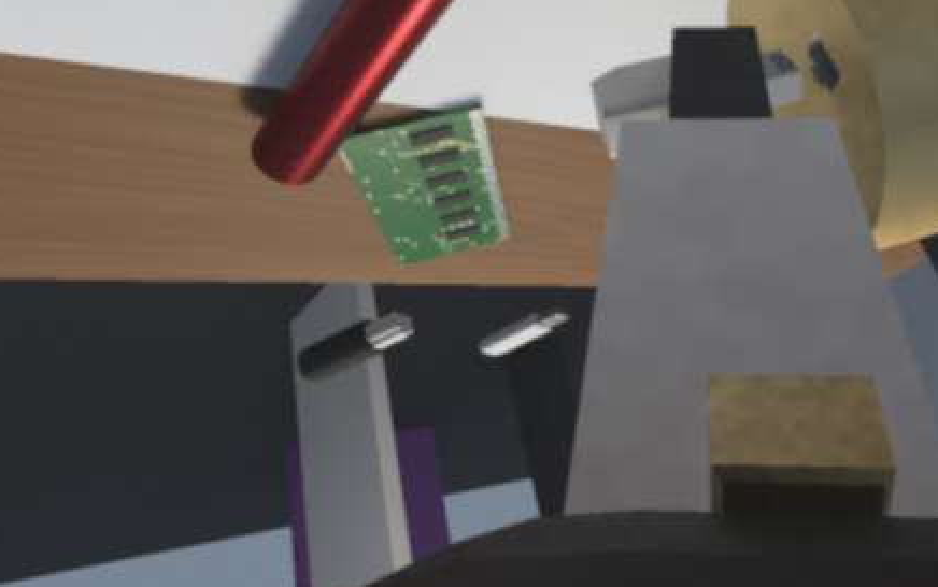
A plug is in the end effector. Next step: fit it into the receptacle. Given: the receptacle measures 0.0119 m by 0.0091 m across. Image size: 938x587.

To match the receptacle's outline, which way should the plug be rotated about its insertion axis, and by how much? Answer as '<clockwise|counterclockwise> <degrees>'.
clockwise 28
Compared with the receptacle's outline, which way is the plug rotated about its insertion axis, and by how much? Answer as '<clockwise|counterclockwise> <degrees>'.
counterclockwise 28
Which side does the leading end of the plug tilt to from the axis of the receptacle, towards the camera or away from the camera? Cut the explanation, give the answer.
Towards
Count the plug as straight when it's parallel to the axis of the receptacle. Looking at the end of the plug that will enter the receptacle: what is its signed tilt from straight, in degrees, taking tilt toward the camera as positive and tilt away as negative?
6°
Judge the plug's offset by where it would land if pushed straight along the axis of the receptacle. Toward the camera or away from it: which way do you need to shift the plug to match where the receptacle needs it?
Toward
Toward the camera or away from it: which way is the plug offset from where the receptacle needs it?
Away
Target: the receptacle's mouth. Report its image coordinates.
(823, 62)
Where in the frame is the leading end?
(792, 73)
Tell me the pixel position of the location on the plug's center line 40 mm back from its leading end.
(611, 116)
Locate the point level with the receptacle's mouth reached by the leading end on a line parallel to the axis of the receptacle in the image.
(811, 69)
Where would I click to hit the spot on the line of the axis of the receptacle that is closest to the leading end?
(803, 66)
